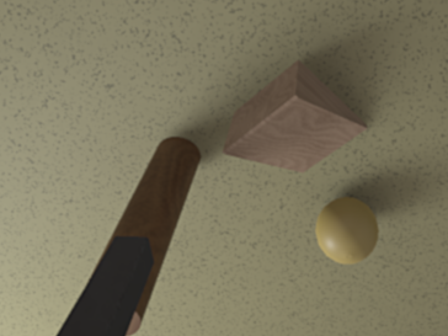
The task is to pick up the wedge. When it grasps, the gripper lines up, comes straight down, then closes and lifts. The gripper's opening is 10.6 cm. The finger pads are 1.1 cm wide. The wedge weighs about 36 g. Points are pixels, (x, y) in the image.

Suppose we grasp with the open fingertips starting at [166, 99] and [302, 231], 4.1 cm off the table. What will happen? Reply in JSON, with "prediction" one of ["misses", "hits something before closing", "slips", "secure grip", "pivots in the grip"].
{"prediction": "misses"}
